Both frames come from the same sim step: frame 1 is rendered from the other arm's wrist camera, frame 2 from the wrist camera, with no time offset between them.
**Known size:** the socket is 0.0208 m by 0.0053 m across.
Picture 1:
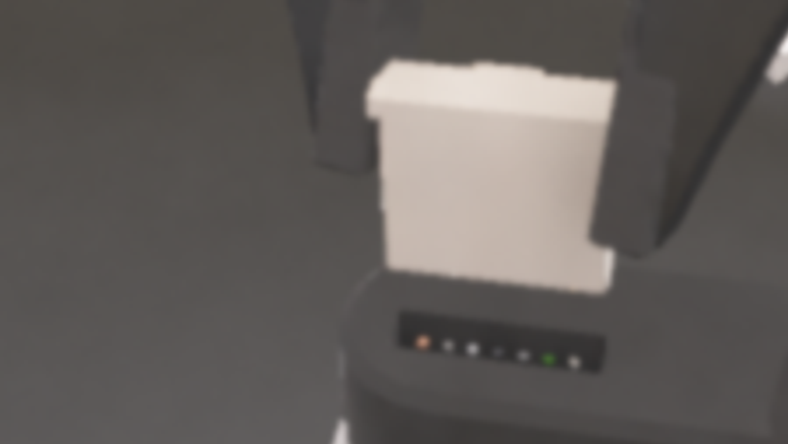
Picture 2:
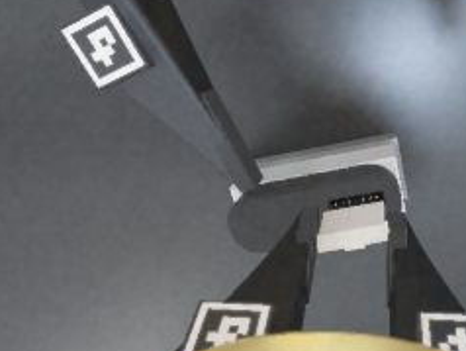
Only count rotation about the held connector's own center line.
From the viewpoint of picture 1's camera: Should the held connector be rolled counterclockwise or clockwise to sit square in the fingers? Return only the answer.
clockwise

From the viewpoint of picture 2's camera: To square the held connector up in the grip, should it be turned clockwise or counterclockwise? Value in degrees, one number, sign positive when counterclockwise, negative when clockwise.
-14
